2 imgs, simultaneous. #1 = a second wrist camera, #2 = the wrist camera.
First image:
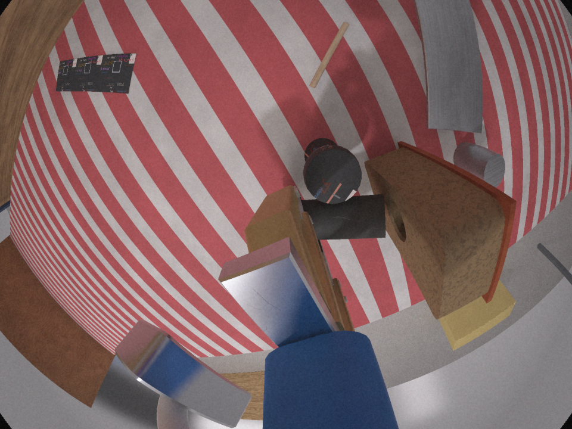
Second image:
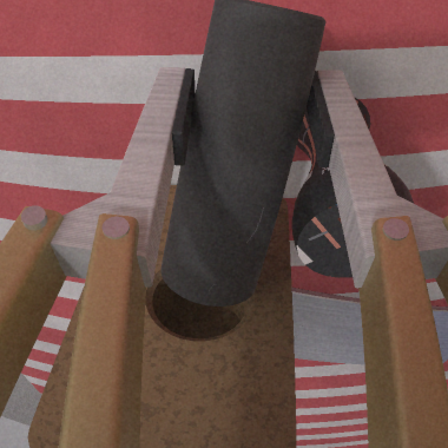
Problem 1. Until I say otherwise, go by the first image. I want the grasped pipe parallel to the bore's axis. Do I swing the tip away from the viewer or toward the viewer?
away
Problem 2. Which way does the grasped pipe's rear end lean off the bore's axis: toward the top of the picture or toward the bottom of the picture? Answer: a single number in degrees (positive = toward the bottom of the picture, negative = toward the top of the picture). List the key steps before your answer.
Tip at [384, 215]
30 mm back along its center line: [342, 218]
If it were straight, that would be at [344, 231]
The difference has a component of 13.4 px toward the top of the picture
At about 1.44 px/mm, that's 13.4 / 1.44 = 9.3 mm
Its rear end leans asin(9.3 / 30) = 18° that way, so its tip points toward the bottom of the picture
Answer: -18
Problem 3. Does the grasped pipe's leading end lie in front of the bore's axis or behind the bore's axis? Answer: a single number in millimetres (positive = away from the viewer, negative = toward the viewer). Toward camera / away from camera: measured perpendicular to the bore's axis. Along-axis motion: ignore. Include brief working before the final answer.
The first image: tip at [384, 215], bore at [395, 218]
The second image: tip at [208, 275], bore at [199, 296]
Let g be the gap along the axis, d the offset away from the first image's camera, and s the offset downward in the first image
s ≈ -4.3 mm
In the first image it looks 6.6 mm out along the axis: 0.97 g + 0.23 d = 6.6
In the second image it looks 6.5 mm out along the axis: 0.57 g + 0.74 d - 0.36 s = 6.5
Solving: g = 6.4 mm, d = 1.8 mm
Answer: 1.8
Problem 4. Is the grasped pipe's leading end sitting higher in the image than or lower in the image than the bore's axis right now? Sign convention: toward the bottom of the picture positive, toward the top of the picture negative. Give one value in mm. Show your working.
Tip at [384, 215], bore at [395, 218]
Gap along the axis ≈ 6.4 mm
Pushed straight in, it lands at [392, 212]
Its miss has a component of 6.4 px toward the top of the picture
Scale that way ≈ 1.47 px/mm
Offset = 6.4 / 1.47 = 4.4 mm
Answer: -4.4
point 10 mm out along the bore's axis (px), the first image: [382, 223]
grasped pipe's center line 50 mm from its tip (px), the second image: [244, 128]
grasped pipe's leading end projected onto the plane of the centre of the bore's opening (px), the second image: [209, 287]
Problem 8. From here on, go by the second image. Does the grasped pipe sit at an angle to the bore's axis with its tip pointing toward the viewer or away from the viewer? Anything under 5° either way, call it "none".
toward
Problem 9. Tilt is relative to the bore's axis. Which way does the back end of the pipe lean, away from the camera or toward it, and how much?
Away from the camera, 16 degrees.
